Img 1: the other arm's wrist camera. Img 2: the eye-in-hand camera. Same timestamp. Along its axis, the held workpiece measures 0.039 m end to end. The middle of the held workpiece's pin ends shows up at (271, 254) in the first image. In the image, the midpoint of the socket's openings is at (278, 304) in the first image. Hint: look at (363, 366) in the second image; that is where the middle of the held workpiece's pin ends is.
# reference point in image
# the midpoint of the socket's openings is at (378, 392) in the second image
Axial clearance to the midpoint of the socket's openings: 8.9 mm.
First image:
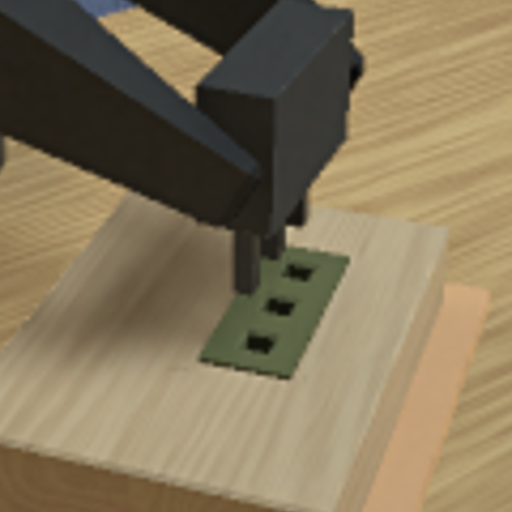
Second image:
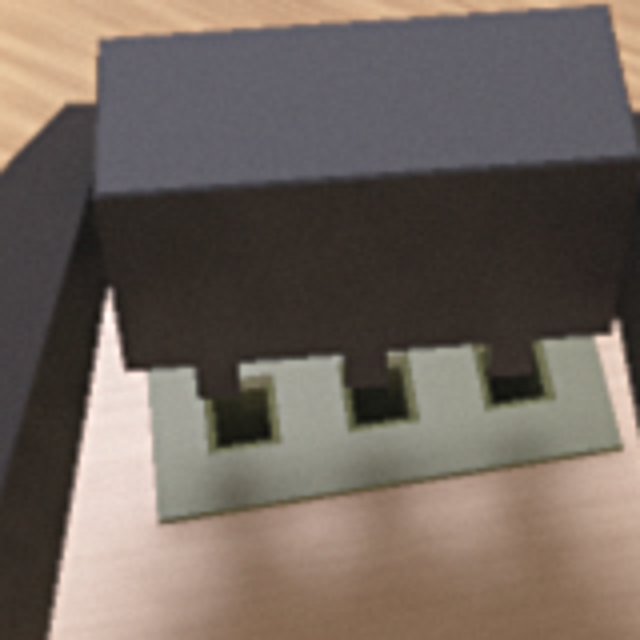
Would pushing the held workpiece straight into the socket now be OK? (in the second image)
Not yet. Turn the held workpiece 4 degrees anticlockwise, as seen from its rear end. Move the held workpiece 1.3 mm to the right and 2.0 mm further from the camera. Then slide it straight in.

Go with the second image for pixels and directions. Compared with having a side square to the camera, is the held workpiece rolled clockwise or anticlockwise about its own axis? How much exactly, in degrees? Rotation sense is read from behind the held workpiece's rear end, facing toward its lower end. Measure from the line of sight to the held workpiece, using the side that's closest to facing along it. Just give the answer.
anticlockwise, 4 degrees

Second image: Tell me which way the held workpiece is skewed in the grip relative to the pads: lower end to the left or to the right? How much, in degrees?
right, 2 degrees

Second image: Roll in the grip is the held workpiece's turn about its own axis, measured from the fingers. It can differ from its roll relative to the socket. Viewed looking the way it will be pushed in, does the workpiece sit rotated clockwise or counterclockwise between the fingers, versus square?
counterclockwise

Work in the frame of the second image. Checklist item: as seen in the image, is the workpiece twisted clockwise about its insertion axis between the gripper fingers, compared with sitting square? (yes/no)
No
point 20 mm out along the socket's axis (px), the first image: (281, 203)
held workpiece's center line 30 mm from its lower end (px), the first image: (276, 95)
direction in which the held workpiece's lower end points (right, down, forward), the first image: [0.03, 0.87, 0.50]
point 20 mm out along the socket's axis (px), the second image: (378, 275)
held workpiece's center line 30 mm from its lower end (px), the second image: (362, 166)
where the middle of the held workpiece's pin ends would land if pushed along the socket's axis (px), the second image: (364, 415)
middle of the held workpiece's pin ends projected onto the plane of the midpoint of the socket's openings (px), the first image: (270, 297)

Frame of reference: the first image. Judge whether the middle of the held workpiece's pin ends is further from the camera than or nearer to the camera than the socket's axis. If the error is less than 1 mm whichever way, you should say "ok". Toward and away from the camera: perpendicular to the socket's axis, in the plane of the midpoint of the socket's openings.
further
